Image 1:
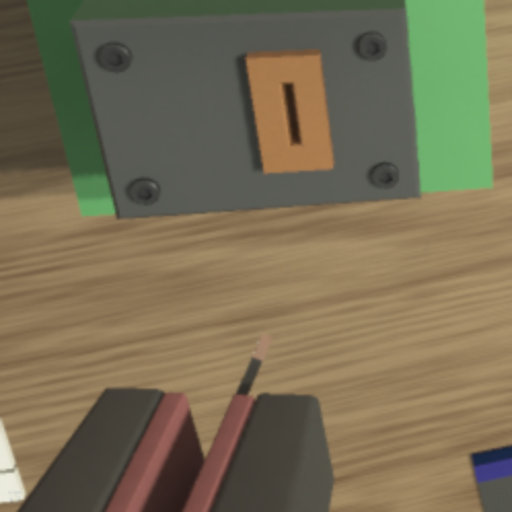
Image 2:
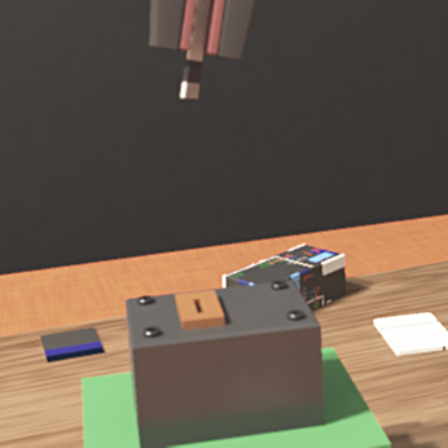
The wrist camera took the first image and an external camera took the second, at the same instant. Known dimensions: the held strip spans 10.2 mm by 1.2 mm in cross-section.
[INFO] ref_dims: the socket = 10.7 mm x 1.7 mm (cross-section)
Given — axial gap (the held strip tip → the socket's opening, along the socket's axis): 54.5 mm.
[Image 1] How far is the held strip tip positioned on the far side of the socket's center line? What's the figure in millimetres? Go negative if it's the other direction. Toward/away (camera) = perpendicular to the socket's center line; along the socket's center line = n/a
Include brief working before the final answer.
Image 1: tip at (255, 362), socket at (291, 115)
Image 2: tip at (189, 98), socket at (199, 304)
Let g be the gap along the axis, d the offset away from image 1's camera, and s the offset to the right in image 1
s ≈ 0.5 mm
In image 1 it looks 29.9 mm out along the axis: 0.42 g + 0.91 d = 29.9
In image 2 it looks 53.6 mm out along the axis: 0.93 g + 0.36 d + 0.06 s = 53.6
Solving: g = 54.6 mm, d = 7.6 mm
Final answer: +7.6
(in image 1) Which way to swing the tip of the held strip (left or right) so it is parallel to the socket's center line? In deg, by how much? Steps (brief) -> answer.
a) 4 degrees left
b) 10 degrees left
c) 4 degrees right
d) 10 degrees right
Tip at (255, 362)
10 mm back along its center line: (228, 424)
If it were straight, that would be at (246, 415)
The difference has a component of 16.6 px left
At about 9.43 px/mm, that's 16.6 / 9.43 = 1.8 mm
Its back end leans asin(1.8 / 10) = 10° that way, so its tip points right
Final answer: b
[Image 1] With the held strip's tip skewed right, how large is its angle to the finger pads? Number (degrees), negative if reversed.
0
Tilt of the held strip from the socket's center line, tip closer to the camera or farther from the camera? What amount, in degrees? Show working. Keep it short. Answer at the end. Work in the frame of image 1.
Tip at (255, 362)
10 mm back along its center line: (228, 424)
If it were straight, that would be at (246, 415)
The difference has a component of 12.6 px farther from the camera
At about 7.04 px/mm, that's 12.6 / 7.04 = 1.8 mm
Its back end leans asin(1.8 / 10) = 10° that way, so its tip points closer to the camera
Final answer: closer, 10 degrees
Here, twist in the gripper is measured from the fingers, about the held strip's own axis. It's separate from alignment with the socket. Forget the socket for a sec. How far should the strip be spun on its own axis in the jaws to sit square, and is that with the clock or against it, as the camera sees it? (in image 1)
26 degrees against the clock
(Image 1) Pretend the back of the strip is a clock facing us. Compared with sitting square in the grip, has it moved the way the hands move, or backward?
It has moved the way the hands move, 26°.
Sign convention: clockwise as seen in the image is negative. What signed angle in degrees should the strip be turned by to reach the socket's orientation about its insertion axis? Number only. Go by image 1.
26
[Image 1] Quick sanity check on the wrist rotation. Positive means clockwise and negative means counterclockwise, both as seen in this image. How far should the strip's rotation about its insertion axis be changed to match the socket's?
-26°
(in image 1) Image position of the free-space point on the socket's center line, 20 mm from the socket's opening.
(281, 173)
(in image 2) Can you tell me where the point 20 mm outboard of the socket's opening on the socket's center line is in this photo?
(194, 233)
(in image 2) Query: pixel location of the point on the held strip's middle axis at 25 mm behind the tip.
(202, 3)
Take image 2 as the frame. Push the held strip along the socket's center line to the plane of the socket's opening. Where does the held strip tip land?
(201, 294)
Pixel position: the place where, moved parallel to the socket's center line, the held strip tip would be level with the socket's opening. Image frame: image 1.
(287, 160)
